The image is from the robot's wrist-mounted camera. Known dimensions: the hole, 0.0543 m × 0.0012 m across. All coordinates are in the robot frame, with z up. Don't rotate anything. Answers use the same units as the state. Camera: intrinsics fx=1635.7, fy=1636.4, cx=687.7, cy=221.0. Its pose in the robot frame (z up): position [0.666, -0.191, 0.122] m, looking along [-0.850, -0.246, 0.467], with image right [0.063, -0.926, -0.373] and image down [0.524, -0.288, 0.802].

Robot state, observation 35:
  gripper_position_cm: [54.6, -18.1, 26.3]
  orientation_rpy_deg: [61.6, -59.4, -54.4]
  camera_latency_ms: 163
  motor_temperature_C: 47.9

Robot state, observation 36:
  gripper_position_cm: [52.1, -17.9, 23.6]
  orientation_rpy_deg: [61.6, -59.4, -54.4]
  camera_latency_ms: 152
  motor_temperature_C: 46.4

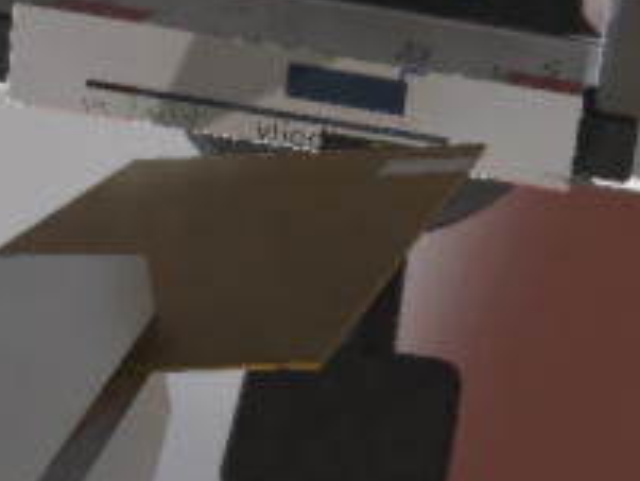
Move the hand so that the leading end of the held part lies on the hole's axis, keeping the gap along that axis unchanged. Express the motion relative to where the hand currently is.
[-0.2, 0.8, -0.3]
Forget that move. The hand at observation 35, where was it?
[54.6, -18.1, 26.3]
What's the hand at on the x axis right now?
52.1
